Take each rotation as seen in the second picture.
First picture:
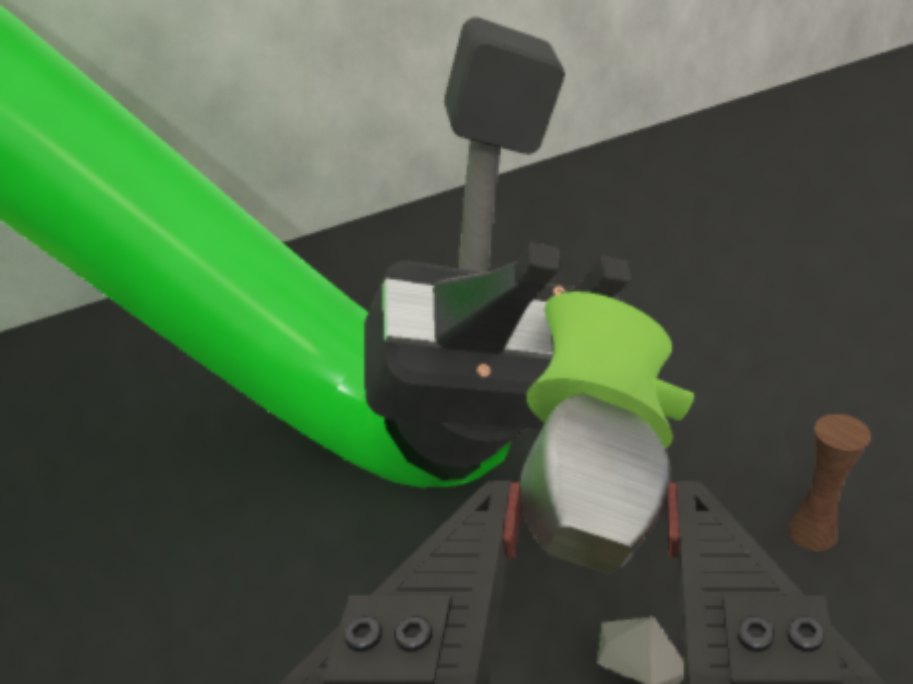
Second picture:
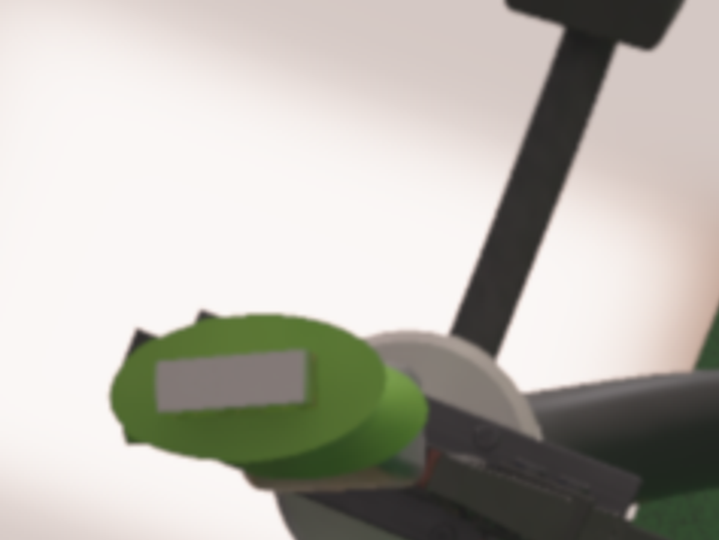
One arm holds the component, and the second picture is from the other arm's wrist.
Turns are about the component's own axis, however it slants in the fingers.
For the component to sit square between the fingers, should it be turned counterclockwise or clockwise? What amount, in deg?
Clockwise, 25°

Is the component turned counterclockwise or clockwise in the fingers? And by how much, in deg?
Counterclockwise, 25°
